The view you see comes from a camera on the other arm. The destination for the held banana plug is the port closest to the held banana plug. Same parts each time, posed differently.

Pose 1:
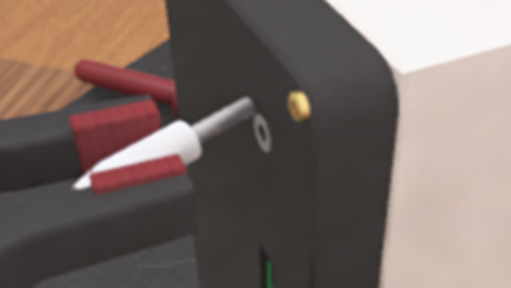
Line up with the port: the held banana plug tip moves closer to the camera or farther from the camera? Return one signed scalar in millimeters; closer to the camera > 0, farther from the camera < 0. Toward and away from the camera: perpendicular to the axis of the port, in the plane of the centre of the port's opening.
-4.5

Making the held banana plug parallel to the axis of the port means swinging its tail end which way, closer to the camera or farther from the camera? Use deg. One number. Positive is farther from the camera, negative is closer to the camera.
16

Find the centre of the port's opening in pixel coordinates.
(262, 132)

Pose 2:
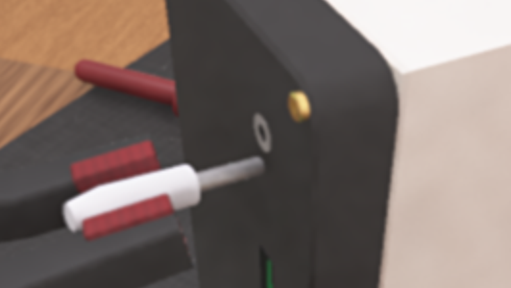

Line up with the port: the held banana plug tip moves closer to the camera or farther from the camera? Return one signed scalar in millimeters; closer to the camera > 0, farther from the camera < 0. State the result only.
-4.0

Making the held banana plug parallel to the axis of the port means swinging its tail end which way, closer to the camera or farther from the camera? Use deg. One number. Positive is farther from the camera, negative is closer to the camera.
12

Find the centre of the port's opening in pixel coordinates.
(262, 132)

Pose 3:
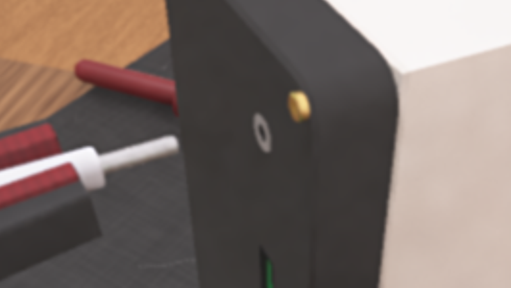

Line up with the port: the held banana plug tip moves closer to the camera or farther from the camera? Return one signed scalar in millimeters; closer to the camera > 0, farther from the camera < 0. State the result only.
-2.0

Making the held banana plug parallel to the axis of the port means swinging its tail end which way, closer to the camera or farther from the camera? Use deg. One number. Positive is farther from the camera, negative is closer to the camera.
6

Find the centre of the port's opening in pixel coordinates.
(262, 132)

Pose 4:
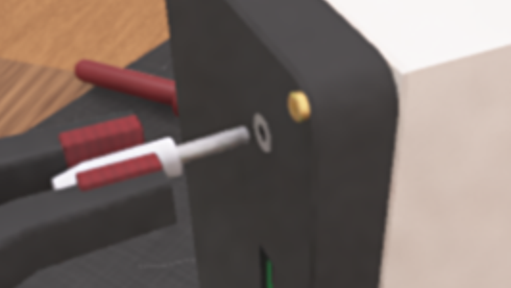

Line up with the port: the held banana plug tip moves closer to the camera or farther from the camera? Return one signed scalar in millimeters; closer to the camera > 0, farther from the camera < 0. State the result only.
3.5

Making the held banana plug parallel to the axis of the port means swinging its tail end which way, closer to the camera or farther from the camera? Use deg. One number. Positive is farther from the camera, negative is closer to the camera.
2

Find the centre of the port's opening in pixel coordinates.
(262, 132)

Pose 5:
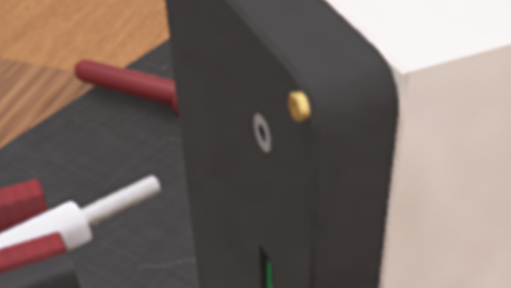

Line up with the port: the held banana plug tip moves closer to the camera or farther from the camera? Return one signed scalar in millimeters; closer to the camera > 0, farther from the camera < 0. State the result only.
-6.4

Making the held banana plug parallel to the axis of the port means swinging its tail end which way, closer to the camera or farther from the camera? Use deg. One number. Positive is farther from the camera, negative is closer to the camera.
10

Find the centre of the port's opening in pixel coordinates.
(262, 132)

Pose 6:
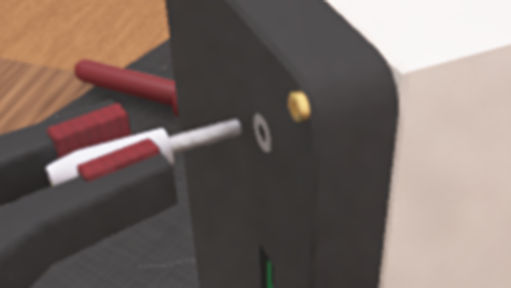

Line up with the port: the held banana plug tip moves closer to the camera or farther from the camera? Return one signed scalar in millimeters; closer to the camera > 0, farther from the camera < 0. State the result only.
7.5

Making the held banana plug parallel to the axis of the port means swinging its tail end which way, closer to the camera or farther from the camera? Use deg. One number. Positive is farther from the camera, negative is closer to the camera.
0

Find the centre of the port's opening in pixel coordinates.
(262, 132)

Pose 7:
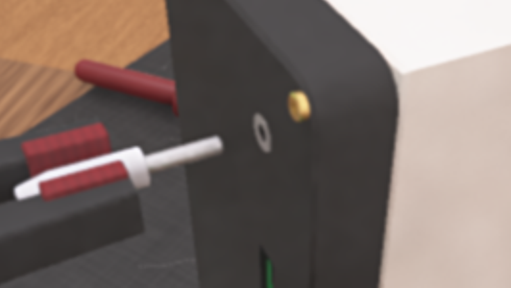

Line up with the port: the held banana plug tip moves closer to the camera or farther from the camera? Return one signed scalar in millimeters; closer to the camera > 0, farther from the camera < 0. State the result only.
0.0

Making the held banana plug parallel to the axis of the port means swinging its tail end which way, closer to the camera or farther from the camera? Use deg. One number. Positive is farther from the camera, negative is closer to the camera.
0

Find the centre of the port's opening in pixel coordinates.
(262, 132)

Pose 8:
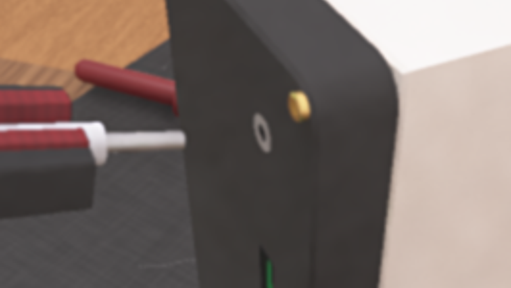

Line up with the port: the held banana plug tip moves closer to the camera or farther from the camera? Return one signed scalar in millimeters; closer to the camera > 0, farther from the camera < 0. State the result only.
-2.4

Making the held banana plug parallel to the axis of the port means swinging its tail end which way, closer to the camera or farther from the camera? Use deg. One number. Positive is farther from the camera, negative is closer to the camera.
8

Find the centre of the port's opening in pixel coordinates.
(262, 132)
